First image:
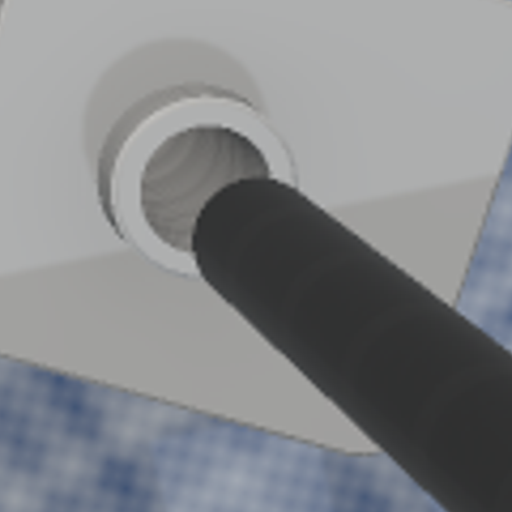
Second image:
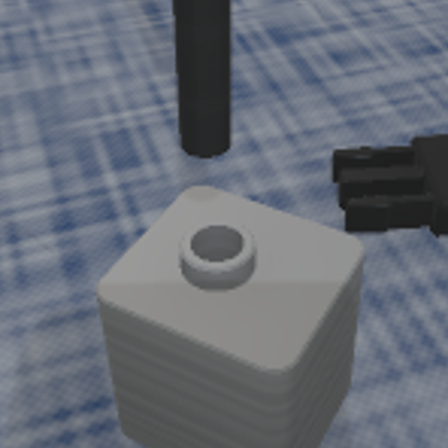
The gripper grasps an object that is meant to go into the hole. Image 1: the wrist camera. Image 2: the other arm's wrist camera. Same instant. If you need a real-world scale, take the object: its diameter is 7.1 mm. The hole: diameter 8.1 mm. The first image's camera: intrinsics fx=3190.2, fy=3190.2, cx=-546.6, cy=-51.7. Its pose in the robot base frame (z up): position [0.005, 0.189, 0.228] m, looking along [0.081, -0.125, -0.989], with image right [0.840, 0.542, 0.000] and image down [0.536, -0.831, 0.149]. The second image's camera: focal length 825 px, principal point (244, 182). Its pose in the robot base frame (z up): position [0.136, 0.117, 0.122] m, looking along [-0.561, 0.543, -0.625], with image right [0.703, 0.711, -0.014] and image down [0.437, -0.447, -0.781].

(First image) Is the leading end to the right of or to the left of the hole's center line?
left
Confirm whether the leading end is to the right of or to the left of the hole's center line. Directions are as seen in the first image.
left
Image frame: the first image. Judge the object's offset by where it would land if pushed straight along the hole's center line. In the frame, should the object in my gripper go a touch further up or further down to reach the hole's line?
down
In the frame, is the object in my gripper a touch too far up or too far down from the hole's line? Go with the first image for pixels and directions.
up
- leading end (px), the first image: (256, 240)
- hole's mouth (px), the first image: (206, 190)
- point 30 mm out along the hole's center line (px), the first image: (341, 320)
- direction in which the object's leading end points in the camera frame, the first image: [-0.02, -0.14, 0.99]
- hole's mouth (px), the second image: (217, 243)
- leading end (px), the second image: (205, 142)
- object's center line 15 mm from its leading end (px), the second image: (203, 45)
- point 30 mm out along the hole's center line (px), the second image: (209, 68)
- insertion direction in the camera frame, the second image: [0.01, 0.78, 0.62]
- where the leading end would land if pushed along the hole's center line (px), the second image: (210, 236)
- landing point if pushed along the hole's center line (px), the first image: (185, 171)
